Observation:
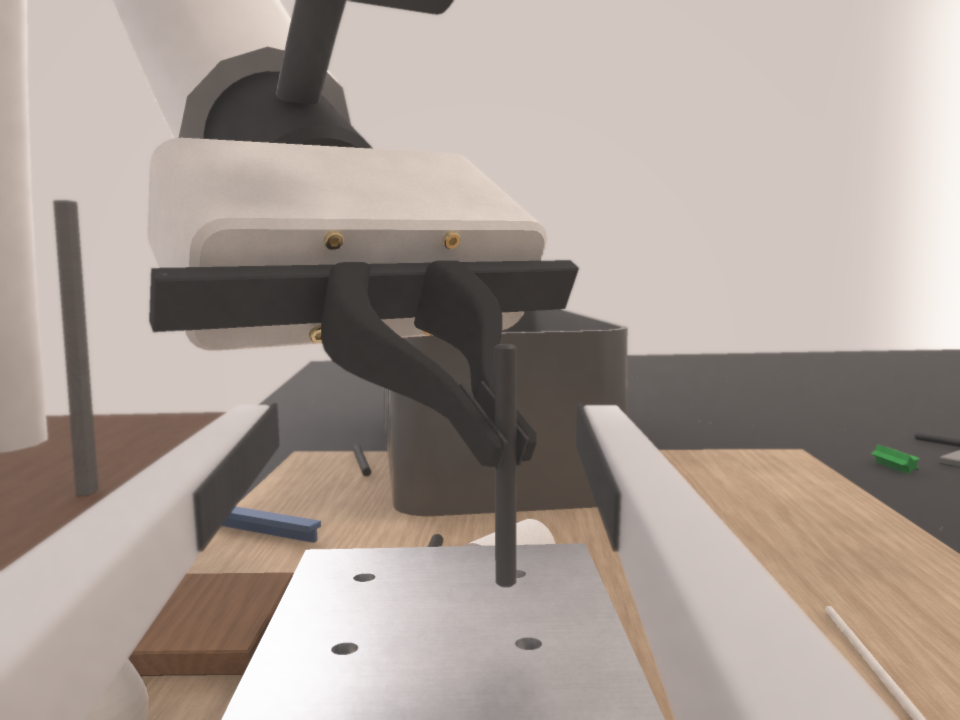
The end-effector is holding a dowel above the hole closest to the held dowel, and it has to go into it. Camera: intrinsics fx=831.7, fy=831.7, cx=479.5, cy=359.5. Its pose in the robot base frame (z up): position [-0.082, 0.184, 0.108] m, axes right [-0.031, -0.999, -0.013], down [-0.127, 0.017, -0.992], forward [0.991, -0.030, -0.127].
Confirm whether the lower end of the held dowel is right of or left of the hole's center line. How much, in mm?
left, 5 mm
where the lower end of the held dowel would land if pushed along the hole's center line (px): (506, 628)
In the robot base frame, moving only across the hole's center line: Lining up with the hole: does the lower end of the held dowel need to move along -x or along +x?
-x
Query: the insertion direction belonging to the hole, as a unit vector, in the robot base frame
[0.00, 0.00, -1.00]
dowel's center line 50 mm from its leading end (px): (505, 359)
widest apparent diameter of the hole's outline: 27 px
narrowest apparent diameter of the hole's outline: 13 px
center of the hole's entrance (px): (528, 643)
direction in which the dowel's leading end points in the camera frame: [0.00, 0.99, 0.13]
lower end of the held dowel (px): (505, 584)
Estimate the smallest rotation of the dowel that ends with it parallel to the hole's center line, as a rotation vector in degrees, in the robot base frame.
[0, 0, 0]
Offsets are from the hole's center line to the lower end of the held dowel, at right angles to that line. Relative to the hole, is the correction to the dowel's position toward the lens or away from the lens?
Toward the lens
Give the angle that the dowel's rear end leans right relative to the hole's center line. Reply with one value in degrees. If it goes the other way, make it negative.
0
